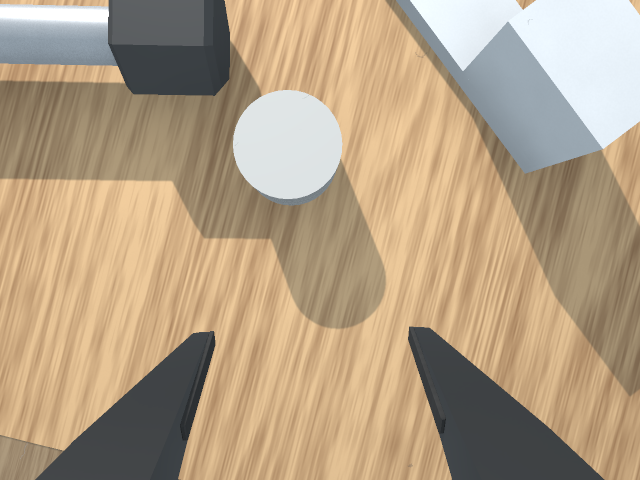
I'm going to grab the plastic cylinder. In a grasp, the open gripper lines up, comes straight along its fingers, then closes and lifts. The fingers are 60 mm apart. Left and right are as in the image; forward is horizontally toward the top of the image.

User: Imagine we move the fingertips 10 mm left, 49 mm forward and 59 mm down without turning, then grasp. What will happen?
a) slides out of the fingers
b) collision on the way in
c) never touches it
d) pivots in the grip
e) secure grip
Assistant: a

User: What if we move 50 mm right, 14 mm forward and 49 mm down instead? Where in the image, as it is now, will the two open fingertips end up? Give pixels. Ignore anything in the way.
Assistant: (360, 277) and (501, 274)

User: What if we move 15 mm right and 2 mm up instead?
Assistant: (261, 338) and (457, 334)

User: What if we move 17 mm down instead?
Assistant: (225, 326) and (397, 322)

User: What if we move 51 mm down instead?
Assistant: (240, 311) and (382, 308)

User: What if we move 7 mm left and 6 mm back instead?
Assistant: (193, 355) and (386, 350)

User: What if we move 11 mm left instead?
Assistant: (179, 337) and (372, 332)

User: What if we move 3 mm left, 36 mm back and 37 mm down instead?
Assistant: (226, 410) and (379, 406)
